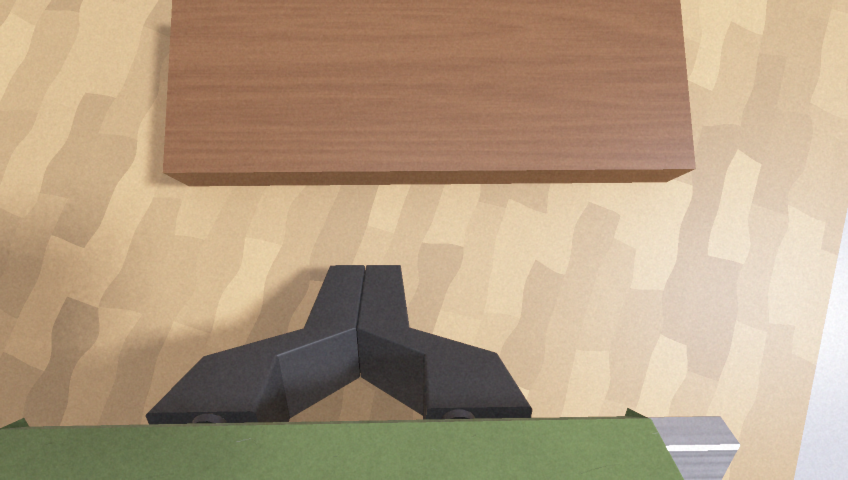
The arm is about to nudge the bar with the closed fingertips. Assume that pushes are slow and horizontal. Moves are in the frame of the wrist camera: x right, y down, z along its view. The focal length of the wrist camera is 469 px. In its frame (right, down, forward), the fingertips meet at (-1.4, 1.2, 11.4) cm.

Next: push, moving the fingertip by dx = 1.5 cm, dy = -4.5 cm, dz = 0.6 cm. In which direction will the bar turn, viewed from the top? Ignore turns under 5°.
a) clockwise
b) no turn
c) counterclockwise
b

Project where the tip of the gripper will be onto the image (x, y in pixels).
(428, 111)
